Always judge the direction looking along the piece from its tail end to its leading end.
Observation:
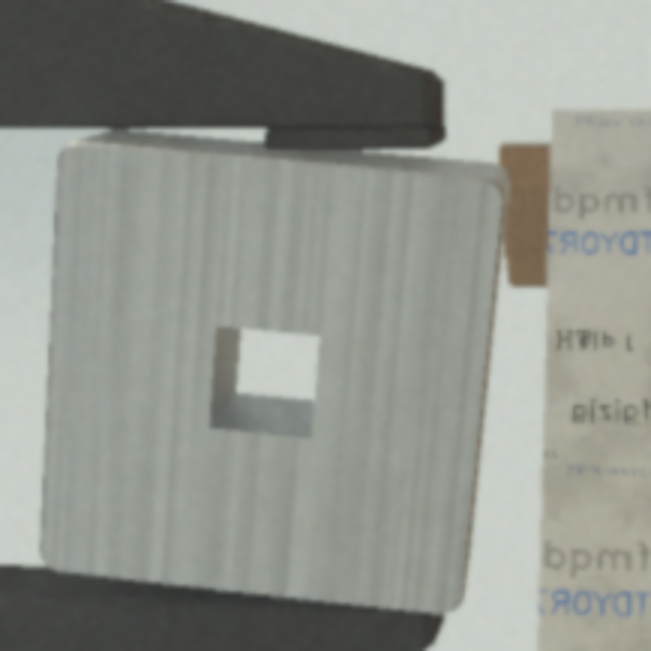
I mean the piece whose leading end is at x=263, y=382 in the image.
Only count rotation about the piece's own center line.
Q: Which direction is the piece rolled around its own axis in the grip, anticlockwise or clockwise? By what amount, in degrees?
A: anticlockwise, 5°
